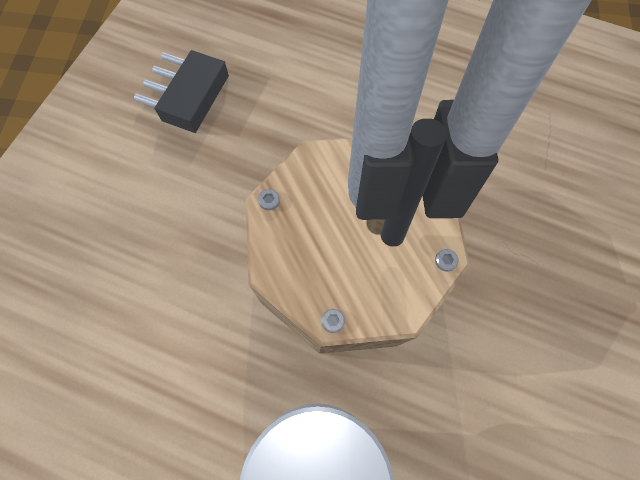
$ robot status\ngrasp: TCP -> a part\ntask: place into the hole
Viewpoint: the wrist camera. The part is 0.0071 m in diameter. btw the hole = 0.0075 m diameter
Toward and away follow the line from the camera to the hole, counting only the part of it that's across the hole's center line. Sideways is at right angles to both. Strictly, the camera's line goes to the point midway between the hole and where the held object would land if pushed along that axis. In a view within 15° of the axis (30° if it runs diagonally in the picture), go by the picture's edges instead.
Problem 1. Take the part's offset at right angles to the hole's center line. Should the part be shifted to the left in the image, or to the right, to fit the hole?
It should be shifted to the left.
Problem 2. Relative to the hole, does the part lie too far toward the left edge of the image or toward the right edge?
It lies too far toward the right edge.
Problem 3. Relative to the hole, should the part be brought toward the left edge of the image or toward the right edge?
It should be brought toward the left edge.
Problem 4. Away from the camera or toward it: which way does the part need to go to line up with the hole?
away
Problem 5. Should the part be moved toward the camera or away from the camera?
away from the camera
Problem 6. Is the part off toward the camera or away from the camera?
toward the camera
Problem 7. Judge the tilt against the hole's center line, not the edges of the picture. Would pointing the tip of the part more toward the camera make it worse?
Yes
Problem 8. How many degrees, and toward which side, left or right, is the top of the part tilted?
4 degrees, left
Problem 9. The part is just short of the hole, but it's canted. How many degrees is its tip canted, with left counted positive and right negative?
-4°
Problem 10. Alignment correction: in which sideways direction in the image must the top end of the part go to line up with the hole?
Right
